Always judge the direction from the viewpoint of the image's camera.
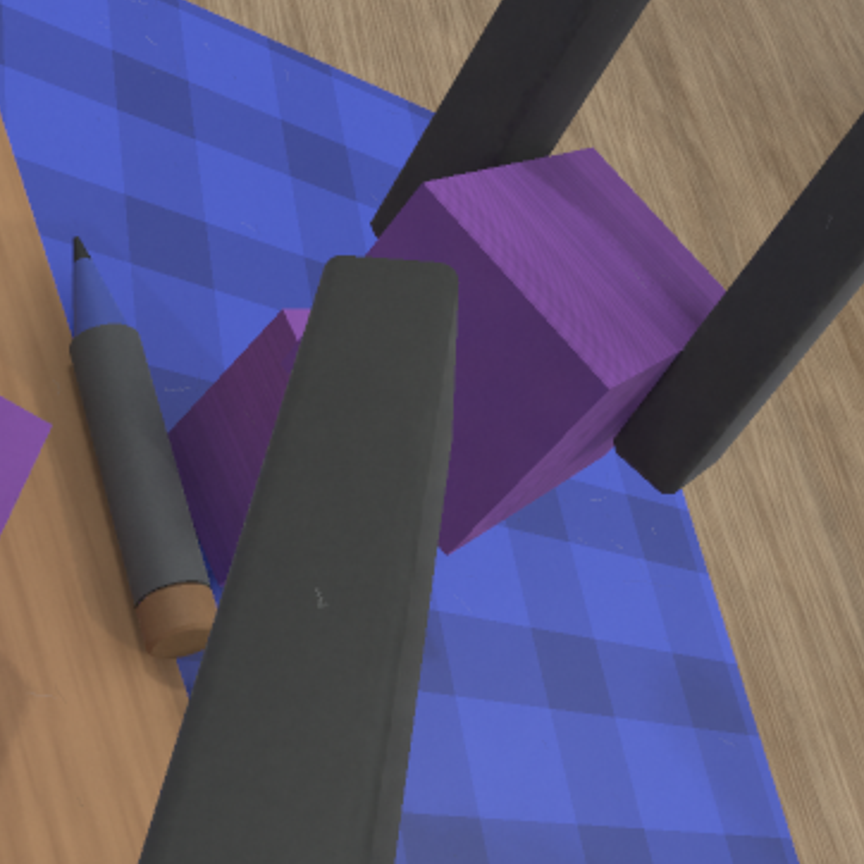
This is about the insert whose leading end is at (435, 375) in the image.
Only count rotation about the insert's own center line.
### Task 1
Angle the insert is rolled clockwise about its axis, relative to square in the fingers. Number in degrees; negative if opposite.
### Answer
7
